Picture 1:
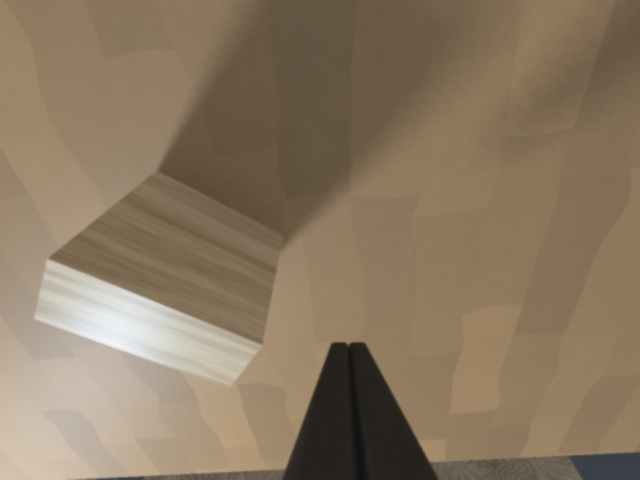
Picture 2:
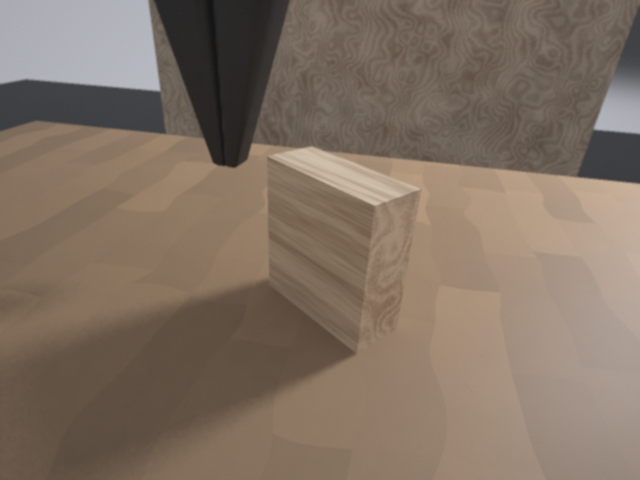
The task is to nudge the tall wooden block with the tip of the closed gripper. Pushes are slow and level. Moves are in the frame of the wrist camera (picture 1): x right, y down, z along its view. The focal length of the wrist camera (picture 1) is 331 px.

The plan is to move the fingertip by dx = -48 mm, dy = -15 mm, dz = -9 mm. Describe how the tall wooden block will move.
It slides along with almost no turn.

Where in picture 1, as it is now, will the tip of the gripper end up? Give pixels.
(212, 317)

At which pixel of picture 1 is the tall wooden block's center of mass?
(189, 267)

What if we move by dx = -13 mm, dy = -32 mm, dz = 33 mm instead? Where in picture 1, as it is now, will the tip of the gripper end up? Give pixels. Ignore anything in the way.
(313, 261)

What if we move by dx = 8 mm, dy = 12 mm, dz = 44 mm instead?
(355, 347)

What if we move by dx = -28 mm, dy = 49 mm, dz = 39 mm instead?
(284, 423)

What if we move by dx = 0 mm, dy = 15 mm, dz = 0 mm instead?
(347, 392)
